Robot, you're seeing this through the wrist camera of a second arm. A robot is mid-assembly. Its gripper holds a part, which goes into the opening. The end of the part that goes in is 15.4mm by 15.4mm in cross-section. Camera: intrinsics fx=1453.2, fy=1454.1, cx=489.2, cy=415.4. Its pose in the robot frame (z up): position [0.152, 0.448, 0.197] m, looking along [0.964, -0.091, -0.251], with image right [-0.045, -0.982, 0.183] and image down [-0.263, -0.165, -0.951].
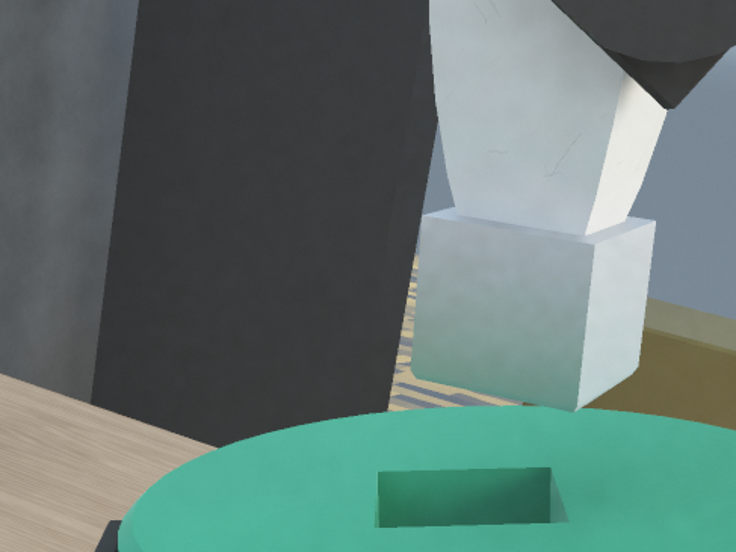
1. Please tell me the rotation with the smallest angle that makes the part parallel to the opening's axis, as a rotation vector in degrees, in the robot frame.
[-5, 3, -1]

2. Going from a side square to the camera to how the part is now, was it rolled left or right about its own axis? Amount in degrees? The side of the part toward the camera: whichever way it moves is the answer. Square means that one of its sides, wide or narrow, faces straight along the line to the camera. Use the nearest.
left, 22°

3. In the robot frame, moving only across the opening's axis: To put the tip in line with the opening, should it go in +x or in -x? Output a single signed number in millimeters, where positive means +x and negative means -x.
-0.1

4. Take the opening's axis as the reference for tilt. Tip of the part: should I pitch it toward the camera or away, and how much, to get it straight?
Toward, 3°

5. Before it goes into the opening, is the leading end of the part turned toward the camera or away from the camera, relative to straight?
away

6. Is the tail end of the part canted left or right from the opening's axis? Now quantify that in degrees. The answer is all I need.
right, 6°

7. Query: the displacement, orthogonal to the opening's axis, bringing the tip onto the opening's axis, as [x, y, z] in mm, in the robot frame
[-0.1, 5.3, -1.0]

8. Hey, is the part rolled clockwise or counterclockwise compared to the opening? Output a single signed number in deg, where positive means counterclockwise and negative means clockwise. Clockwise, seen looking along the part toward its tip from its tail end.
-28

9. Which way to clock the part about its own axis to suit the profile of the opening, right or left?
right

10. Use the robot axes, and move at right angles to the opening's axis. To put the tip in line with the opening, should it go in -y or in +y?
+y

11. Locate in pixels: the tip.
(527, 376)

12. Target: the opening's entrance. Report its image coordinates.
(468, 495)

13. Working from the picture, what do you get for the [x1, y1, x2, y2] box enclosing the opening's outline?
[374, 467, 569, 528]

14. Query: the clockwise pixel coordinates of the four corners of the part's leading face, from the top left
(415, 378), (486, 345), (631, 374), (573, 412)

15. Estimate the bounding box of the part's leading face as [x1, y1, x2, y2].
[415, 345, 631, 412]

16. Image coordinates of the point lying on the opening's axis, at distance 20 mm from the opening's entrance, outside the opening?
(464, 276)

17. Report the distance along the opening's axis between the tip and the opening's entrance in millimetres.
10.9 mm

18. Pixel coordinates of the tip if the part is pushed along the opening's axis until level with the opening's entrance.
(527, 493)

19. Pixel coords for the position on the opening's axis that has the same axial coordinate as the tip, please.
(466, 377)

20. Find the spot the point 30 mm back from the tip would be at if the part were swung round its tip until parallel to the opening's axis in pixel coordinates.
(525, 26)

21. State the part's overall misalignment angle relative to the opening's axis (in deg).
6°
